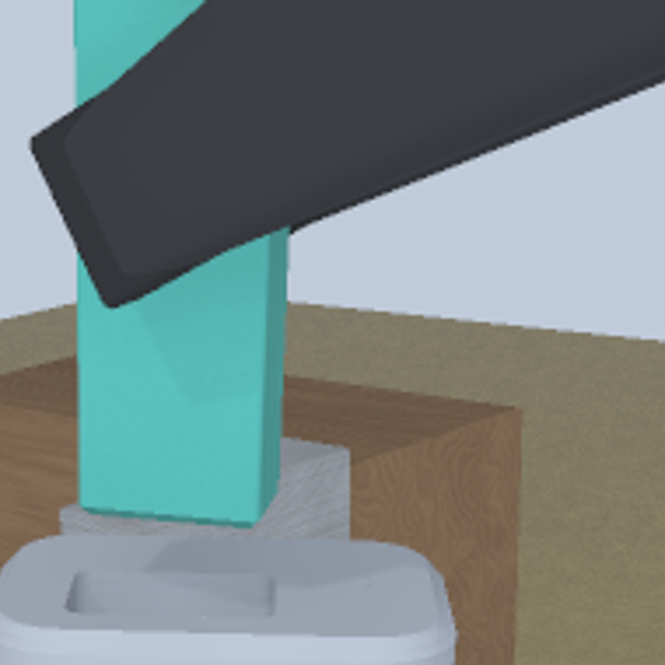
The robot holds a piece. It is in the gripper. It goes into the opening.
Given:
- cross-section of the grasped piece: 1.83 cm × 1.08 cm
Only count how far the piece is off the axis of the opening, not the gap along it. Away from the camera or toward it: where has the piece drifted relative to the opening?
Away from it
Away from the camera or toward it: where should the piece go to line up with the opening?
Toward it
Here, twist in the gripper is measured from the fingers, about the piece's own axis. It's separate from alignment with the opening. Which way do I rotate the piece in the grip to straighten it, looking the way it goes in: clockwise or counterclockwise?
clockwise
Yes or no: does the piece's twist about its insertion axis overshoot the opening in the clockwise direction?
Yes
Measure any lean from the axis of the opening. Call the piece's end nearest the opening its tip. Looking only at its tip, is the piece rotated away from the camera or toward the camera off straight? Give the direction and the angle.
Away from the camera, 3°
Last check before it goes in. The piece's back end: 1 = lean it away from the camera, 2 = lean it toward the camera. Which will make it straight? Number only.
1
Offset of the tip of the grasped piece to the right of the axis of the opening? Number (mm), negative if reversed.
0.7
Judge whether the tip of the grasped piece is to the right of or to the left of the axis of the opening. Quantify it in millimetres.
Right, 0.7 mm
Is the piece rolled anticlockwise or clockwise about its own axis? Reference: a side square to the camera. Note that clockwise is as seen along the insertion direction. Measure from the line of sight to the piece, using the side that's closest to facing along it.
Clockwise
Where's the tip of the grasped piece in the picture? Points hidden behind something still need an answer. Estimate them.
x=179, y=507
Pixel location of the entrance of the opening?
x=172, y=593
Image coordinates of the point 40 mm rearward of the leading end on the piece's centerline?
x=186, y=83
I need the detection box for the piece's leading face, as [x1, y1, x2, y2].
[88, 486, 269, 529]
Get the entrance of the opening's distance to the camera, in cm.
19.2 cm
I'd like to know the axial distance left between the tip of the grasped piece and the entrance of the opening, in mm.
7.6 mm
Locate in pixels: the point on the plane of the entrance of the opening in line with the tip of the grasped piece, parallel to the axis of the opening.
x=178, y=579
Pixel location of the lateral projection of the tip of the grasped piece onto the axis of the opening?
x=173, y=520
